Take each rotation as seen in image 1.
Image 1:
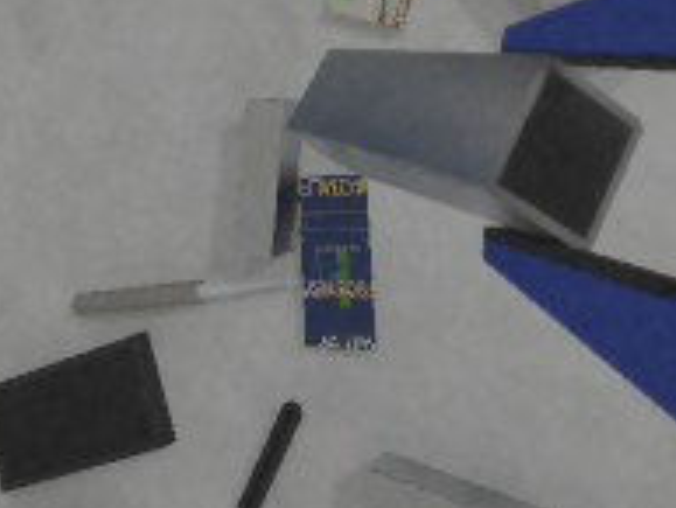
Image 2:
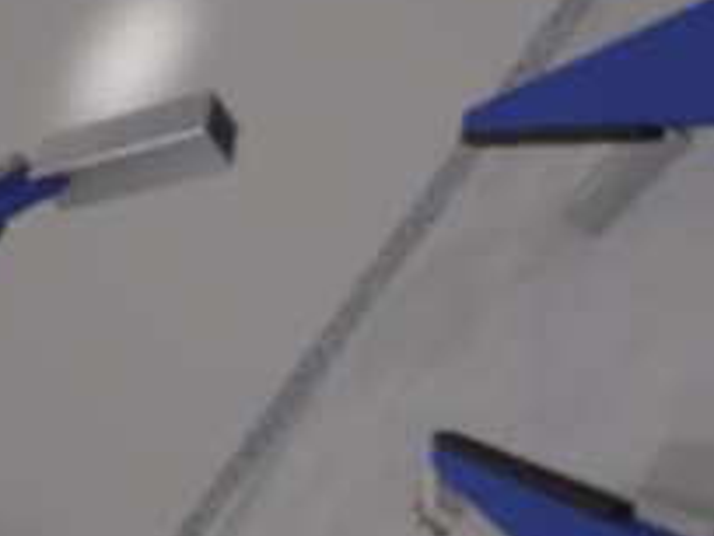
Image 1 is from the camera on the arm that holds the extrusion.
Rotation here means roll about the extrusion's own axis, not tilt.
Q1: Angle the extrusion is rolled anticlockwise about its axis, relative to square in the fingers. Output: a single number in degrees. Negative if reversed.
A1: -25
